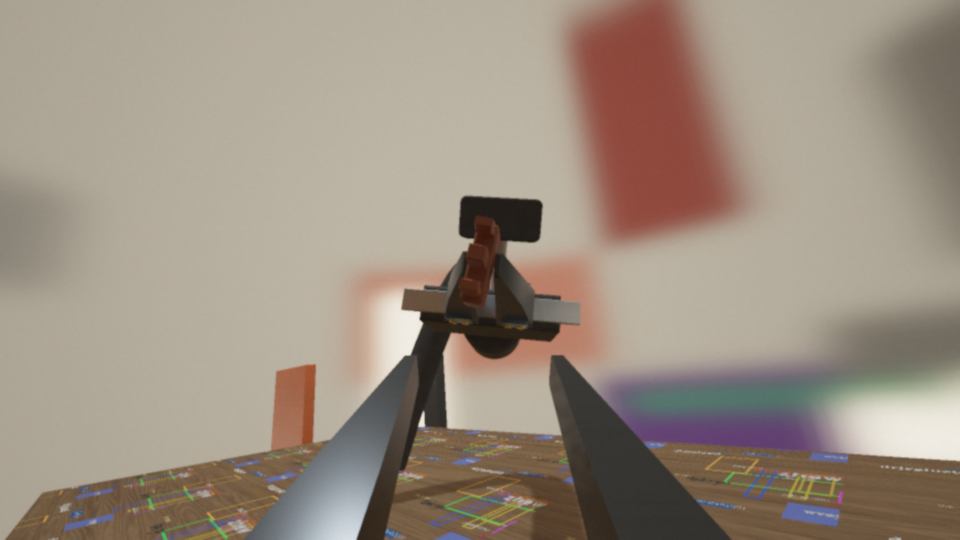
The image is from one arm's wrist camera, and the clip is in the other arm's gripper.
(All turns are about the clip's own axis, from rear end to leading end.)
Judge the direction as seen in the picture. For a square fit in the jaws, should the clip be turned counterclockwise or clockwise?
counterclockwise
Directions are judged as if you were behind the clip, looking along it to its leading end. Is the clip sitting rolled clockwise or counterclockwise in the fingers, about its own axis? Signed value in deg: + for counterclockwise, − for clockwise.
+8
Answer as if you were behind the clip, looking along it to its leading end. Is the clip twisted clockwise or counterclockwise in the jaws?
counterclockwise
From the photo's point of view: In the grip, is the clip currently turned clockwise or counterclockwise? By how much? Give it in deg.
8° clockwise
